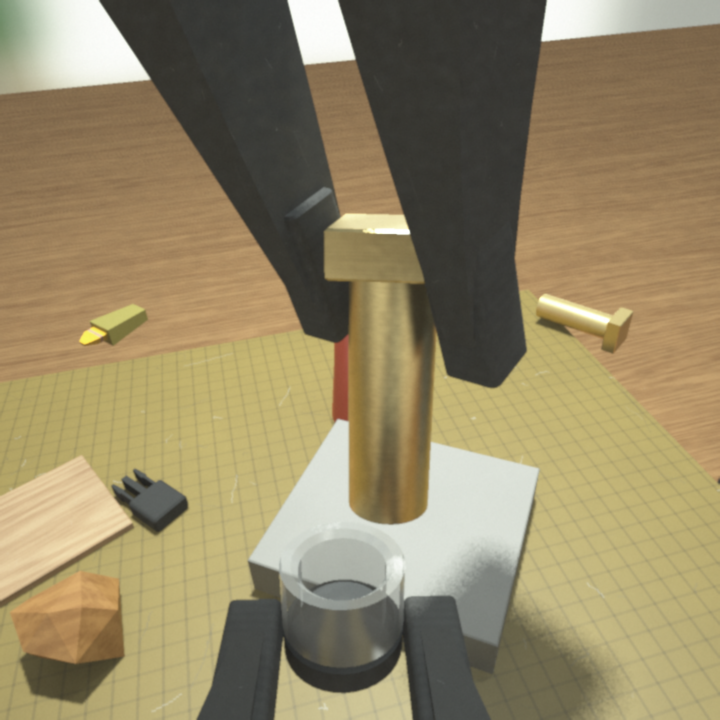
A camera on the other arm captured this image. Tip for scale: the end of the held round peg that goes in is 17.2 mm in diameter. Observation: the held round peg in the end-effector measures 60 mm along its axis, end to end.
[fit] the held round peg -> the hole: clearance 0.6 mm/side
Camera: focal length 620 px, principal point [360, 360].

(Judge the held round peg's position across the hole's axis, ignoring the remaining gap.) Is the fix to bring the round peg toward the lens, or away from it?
Toward the lens, 10 mm.
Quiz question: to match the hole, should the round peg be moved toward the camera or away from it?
Toward it
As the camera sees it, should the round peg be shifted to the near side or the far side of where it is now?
the near side
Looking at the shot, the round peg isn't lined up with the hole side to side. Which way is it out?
Right
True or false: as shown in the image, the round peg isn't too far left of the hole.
True
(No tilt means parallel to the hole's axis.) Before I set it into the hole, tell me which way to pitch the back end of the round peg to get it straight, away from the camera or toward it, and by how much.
Toward the camera by 4°
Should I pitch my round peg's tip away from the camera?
Yes.
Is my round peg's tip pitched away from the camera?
No.
